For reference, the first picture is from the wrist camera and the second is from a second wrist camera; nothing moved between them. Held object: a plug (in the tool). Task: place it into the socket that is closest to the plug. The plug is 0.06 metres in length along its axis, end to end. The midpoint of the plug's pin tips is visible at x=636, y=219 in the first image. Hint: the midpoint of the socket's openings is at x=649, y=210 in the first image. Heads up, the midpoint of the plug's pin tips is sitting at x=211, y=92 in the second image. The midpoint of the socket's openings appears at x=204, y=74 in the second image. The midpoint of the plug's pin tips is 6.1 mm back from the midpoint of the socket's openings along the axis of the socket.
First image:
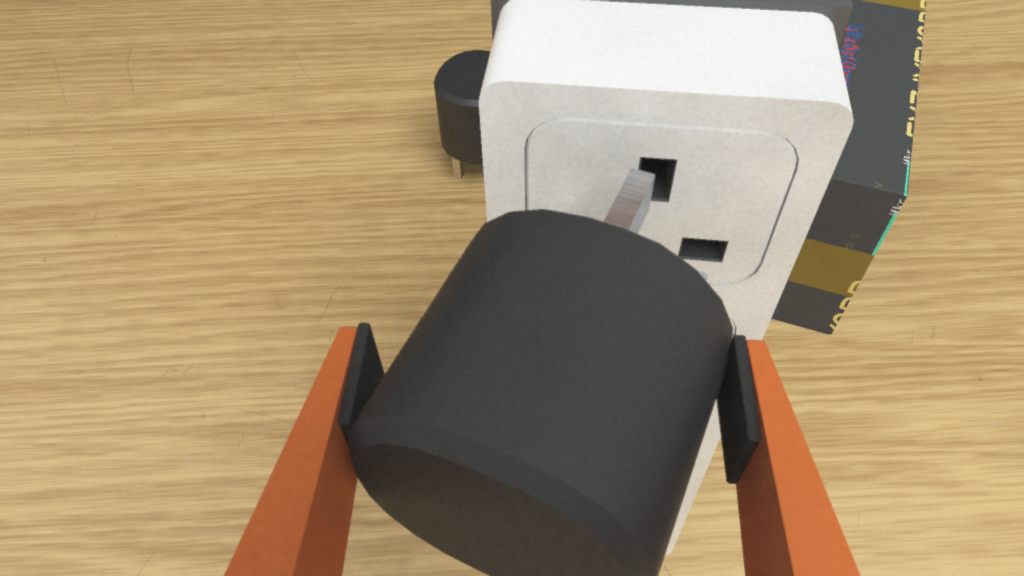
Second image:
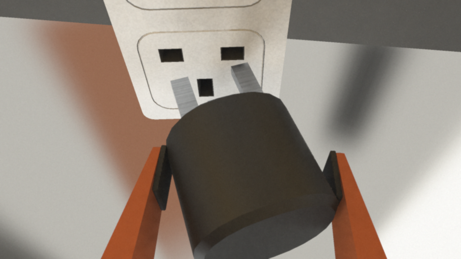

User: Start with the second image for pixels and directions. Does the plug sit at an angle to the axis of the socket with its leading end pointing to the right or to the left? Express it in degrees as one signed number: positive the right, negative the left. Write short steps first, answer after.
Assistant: Leading end at x=211, y=92
50 mm back along its center line: x=258, y=210
If it were straight, that would be at x=209, y=217
The difference has a component of 49.3 px to the right
At about 3.4 px/mm, that's 49.3 / 3.4 = 14.5 mm
Its rear end leans asin(14.5 / 50) = 17° that way, so its leading end points to the left
Final answer: -17

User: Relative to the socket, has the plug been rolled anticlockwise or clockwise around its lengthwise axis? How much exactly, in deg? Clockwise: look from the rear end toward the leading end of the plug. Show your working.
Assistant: Across its leading end, its midline runs from x=174, y=101 to x=246, y=83
Matched to the socket, that would run from x=174, y=101 to x=246, y=83
So it's rolled about 0°
Final answer: 0 deg

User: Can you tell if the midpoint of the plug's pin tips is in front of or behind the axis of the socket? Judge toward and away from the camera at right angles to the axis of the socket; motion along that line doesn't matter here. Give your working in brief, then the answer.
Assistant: The second image: leading end at x=211, y=92, socket at x=204, y=74
The first image: leading end at x=636, y=219, socket at x=649, y=210
Let g be the gap along the axis, d the offset away from the second image's camera, and s the offset to the right in the second image
s ≈ 3.0 mm
In the second image it looks 6.8 mm out along the axis: 0.69 g + 0.73 d - 0.01 s = 6.8
In the first image it looks 1.5 mm out along the axis: 0.72 g - 0.68 d - 0.13 s = 1.5
Solving: g = 6.1 mm, d = 3.6 mm
Final answer: Behind
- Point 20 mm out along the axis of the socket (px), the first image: x=647, y=298
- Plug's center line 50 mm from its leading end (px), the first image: x=516, y=467
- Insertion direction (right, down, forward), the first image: [0.13, -0.79, 0.60]
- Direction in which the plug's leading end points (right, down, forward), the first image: [0.41, -0.72, 0.56]
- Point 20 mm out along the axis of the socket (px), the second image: x=202, y=114
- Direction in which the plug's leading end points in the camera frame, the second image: [-0.31, -0.76, 0.57]
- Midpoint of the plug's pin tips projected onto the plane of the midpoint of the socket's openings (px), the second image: x=211, y=81
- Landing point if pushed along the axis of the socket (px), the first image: x=637, y=193

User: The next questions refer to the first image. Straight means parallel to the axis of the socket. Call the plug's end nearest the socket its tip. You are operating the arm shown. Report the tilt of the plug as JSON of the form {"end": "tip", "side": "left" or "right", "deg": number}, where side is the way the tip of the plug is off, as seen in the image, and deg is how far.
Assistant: {"end": "tip", "side": "right", "deg": 17}
